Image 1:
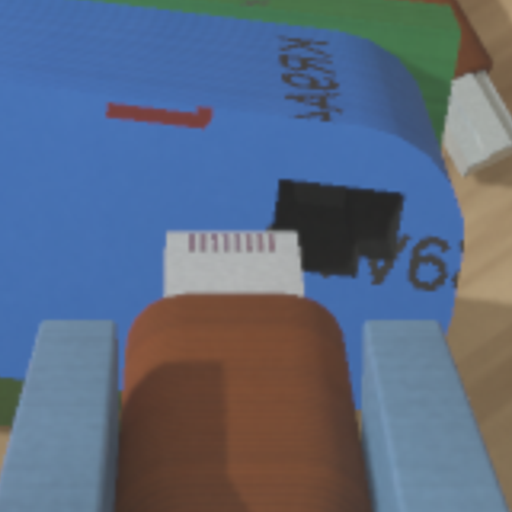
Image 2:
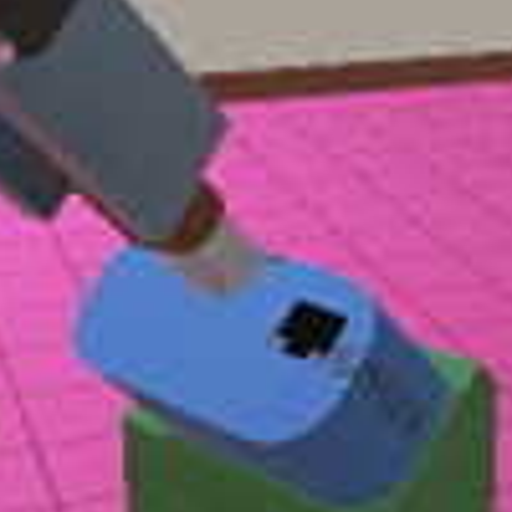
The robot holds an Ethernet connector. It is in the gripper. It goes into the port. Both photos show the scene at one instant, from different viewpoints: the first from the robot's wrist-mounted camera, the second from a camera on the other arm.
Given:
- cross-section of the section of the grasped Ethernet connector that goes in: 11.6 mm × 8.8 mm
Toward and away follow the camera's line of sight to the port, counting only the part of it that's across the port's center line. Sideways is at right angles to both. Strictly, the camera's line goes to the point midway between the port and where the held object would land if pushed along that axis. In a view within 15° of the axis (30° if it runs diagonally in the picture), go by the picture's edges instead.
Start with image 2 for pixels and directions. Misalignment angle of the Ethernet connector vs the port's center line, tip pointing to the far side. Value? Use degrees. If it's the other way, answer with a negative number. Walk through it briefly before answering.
If it were straight, the Ethernet connector would be seen about 47° from end-on
It's seen about 47° from end-on
Its back end leans 47 - 47 = 0°
Answer: 0

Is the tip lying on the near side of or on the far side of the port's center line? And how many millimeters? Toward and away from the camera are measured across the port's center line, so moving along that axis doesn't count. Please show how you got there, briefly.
Image 2: tip at (229, 270), port at (312, 326)
Image 1: tip at (231, 264), port at (336, 220)
Let g be the gap along the axis, d the offset away from image 2's camera, and s the offset downward in image 2
s ≈ 2.8 mm
In image 2 it looks 15.6 mm out along the axis: 0.69 g + 0.73 d - 0.01 s = 15.6
In image 1 it looks 2.3 mm out along the axis: 0.46 g - 0.51 d + 0.73 s = 2.3
Solving: g = 11.9 mm, d = 10.2 mm
Answer: 10.2 mm to the far side

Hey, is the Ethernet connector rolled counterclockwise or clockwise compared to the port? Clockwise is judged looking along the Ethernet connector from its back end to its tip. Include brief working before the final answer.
Across its tip, its midline runs from (217, 294) to (242, 247)
Matched to the port, that would run from (214, 293) to (244, 248)
So it's rolled about 7° counterclockwise
Answer: Counterclockwise
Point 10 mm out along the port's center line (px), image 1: (346, 271)
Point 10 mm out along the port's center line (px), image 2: (281, 295)
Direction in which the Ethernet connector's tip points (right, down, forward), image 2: [0.41, 0.55, 0.72]
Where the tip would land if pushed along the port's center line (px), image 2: (267, 307)
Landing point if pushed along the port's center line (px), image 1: (228, 203)

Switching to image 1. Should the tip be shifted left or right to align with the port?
Right
